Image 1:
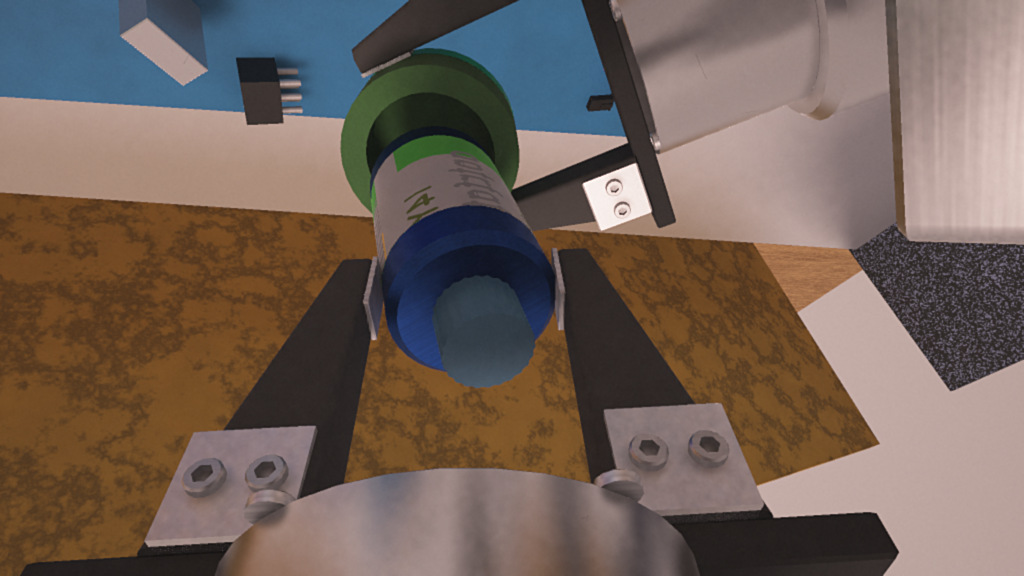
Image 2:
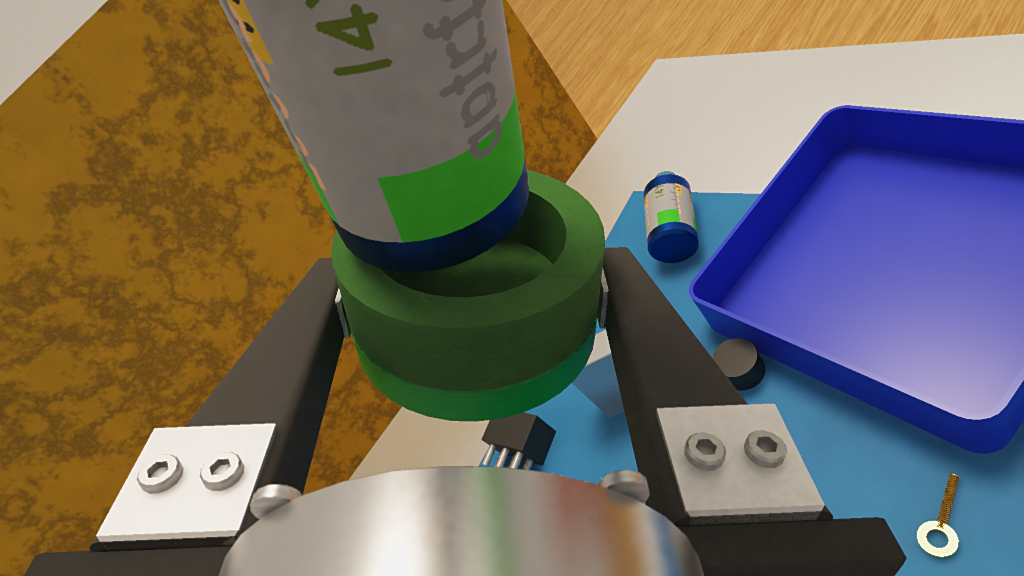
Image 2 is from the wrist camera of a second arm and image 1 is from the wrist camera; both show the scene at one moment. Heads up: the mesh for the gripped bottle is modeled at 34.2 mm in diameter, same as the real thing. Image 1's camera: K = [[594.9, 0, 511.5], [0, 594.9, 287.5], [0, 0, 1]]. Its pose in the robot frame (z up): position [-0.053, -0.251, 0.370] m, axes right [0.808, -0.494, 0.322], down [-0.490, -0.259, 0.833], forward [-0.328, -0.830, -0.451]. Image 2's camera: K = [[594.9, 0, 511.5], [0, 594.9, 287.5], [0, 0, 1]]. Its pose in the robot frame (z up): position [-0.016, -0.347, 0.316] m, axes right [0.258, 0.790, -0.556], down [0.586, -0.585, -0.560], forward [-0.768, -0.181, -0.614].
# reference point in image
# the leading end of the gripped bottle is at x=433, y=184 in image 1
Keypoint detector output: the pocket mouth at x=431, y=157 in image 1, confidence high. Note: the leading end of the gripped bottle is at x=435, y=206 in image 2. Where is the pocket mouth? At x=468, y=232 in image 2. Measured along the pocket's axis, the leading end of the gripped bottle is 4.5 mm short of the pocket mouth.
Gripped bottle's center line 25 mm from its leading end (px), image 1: x=447, y=227
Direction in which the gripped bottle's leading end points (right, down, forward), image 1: [-0.24, -0.55, 0.80]
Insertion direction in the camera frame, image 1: [-0.05, -0.53, 0.85]
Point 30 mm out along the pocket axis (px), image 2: x=455, y=66
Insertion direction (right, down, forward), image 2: [0.02, 0.75, 0.66]
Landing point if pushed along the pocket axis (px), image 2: x=437, y=227
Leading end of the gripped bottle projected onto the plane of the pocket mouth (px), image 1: x=434, y=178

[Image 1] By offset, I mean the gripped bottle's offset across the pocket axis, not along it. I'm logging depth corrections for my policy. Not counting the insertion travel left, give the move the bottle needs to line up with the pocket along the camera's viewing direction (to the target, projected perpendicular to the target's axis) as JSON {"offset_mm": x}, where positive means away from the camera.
{"offset_mm": -6}

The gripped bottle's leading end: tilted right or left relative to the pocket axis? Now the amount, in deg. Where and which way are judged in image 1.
12 degrees left

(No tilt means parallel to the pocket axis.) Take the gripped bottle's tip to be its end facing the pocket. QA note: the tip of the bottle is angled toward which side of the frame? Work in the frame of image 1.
Left

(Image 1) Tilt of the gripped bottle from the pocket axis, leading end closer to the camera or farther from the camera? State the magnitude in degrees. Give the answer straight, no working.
0 degrees

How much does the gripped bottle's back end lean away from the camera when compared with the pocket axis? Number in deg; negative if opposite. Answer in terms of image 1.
0
